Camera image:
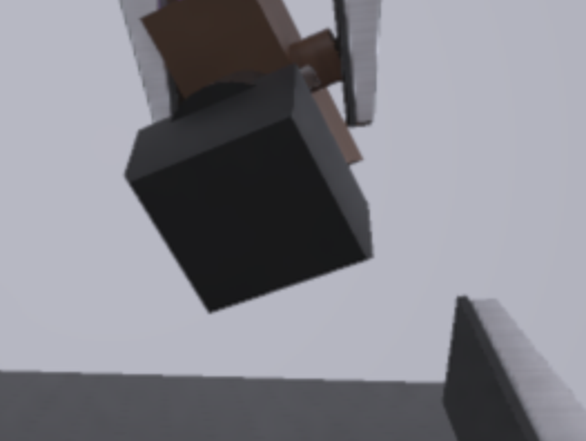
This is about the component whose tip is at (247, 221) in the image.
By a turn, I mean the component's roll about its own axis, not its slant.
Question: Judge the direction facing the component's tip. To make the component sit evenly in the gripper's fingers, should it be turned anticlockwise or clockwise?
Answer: clockwise

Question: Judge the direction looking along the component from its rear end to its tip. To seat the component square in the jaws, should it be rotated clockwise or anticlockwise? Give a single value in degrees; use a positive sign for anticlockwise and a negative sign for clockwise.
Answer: 19.2

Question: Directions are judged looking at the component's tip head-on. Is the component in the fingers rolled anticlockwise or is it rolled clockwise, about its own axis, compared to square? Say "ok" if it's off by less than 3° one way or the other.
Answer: anticlockwise
